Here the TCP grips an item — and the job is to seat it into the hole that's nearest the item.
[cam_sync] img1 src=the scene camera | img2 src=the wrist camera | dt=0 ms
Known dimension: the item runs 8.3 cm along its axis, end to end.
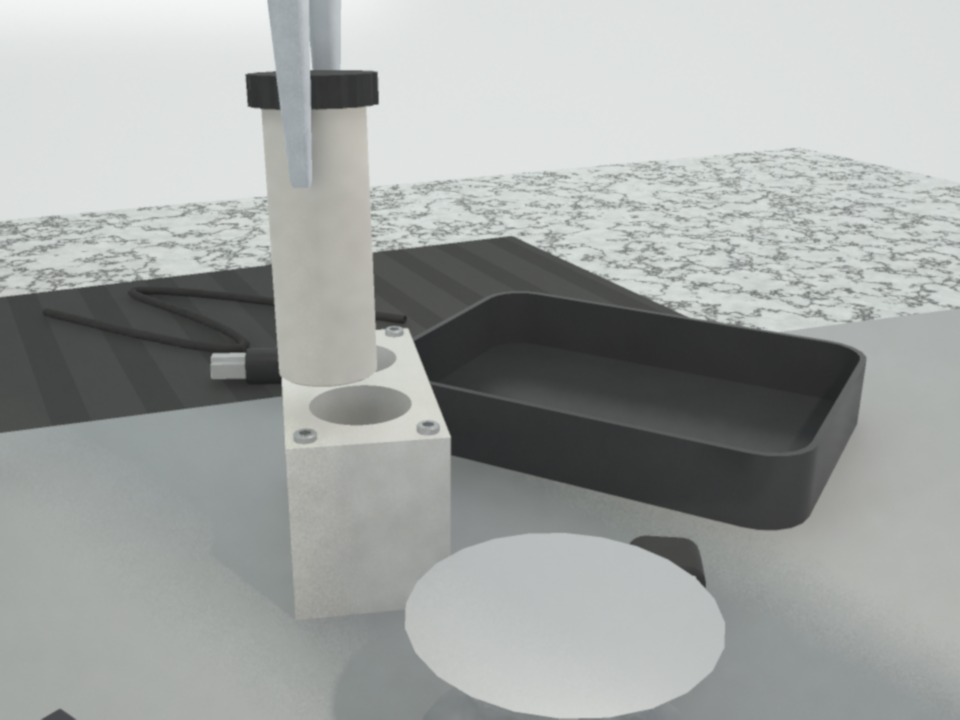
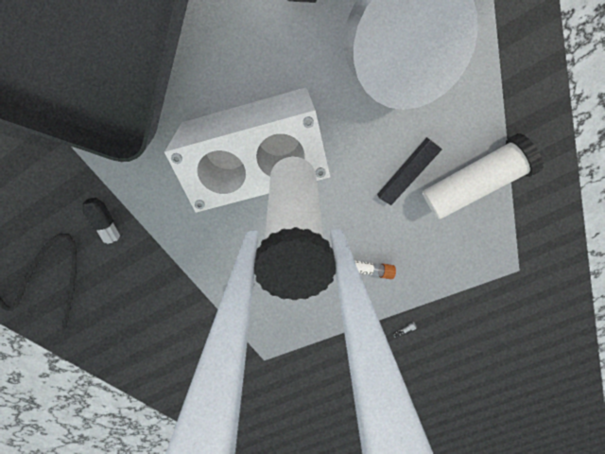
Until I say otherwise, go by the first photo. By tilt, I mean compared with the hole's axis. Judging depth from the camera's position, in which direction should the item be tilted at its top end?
Toward the camera's position
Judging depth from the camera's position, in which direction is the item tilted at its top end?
Away from the camera's position
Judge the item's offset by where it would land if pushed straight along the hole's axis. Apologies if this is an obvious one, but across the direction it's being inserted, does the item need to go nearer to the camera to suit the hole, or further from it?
further
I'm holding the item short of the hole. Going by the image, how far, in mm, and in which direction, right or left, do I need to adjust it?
8.8 mm, right
